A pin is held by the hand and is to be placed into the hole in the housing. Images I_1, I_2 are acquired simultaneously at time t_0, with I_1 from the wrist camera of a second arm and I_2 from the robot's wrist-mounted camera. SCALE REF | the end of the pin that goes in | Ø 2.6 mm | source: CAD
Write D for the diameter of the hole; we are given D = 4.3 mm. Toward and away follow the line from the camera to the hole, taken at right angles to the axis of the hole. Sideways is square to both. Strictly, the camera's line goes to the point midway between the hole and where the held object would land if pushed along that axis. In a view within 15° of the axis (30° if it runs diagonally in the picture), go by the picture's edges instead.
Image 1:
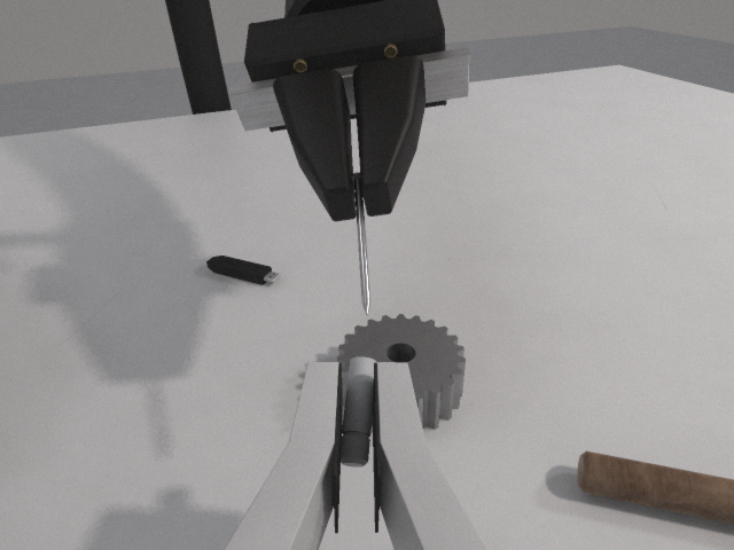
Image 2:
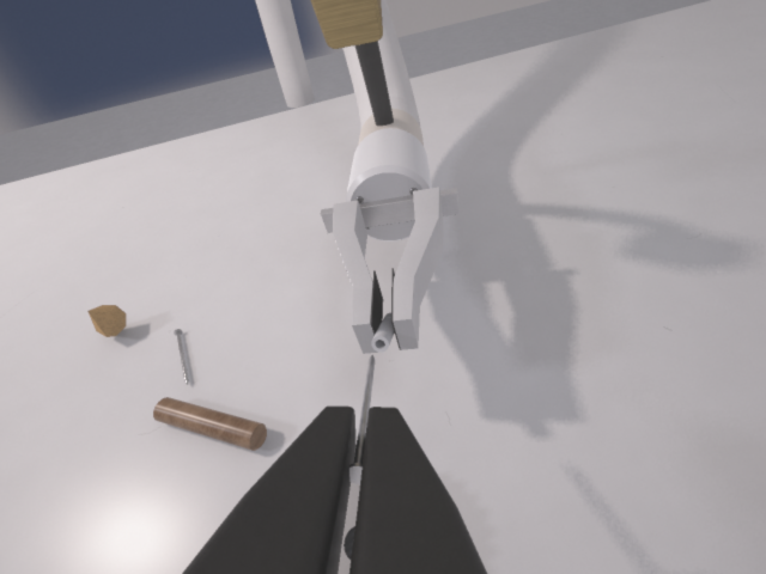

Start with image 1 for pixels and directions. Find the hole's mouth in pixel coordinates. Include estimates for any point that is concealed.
[363, 361]
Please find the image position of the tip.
[367, 315]
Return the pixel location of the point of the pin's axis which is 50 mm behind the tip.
[358, 187]
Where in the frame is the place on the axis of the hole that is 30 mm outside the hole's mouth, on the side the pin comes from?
[373, 268]
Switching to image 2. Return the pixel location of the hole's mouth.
[380, 344]
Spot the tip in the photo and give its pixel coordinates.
[372, 354]
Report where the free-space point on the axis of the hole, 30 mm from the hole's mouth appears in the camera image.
[361, 384]
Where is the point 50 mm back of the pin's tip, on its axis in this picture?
[359, 460]
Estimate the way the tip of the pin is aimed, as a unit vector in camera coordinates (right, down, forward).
[0.04, -0.36, 0.93]
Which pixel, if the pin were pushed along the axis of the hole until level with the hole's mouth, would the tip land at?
[379, 339]
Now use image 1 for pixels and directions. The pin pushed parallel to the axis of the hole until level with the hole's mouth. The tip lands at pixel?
[362, 359]
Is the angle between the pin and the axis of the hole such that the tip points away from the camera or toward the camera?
Toward
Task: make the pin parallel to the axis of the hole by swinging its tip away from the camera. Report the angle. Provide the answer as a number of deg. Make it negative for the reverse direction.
5
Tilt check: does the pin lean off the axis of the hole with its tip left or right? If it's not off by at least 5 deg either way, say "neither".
Right
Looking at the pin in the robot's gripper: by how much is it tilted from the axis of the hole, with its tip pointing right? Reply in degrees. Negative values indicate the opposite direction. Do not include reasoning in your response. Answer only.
9
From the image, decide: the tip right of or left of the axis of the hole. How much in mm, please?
Left, 0.3 mm
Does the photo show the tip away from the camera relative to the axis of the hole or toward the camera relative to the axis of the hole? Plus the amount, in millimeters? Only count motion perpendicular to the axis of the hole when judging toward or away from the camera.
Toward, 2.1 mm
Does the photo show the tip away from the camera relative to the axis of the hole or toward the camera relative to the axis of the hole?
Toward
